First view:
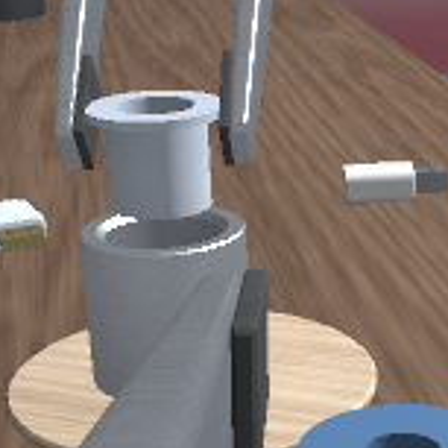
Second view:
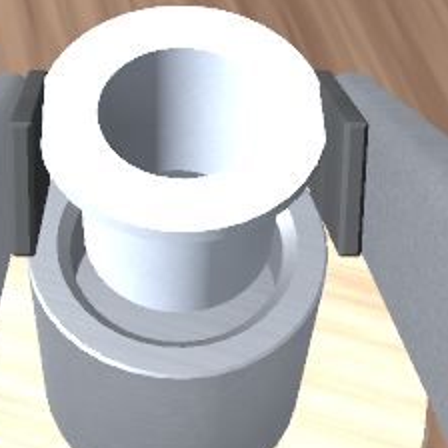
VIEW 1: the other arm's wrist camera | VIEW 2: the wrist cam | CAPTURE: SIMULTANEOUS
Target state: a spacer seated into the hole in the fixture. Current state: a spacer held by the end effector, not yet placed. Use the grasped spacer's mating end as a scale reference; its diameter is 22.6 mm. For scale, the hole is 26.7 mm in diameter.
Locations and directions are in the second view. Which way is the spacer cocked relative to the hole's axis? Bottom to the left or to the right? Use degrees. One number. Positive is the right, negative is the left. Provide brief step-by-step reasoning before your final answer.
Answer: Bottom at [178, 229]
20 mm back along its center line: [181, 125]
If it were straight, that would be at [182, 125]
The difference has a component of 1.7 px to the left
At about 9.39 px/mm, that's 1.7 / 9.39 = 0.2 mm
Its rear end leans asin(0.2 / 20) = 1° that way, so its bottom points to the right
Final answer: +1
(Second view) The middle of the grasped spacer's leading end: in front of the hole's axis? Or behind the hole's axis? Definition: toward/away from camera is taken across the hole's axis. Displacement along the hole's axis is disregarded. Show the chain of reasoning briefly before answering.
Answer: The second view: bottom at [178, 229], hole at [176, 239]
The first view: bottom at [161, 204], hole at [162, 227]
Let g be the gap along the axis, d the offset away from the second view's camera, and s the offset to the right in the second view
s ≈ 0.1 mm
In the second view it looks 1.2 mm out along the axis: 0.55 g + 0.84 d = 1.2
In the first view it looks 5.1 mm out along the axis: 0.95 g - 0.29 d + 0.07 s = 5.1
Solving: g = 4.8 mm, d = -1.7 mm
Final answer: in front
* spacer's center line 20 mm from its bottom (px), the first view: [155, 117]
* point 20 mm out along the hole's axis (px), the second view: [181, 140]
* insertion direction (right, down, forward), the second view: [0.01, 0.62, 0.79]
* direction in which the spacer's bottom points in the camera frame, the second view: [0.02, 0.62, 0.79]
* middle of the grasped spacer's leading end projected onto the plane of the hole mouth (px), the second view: [177, 251]
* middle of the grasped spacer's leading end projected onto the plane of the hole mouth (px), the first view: [163, 225]
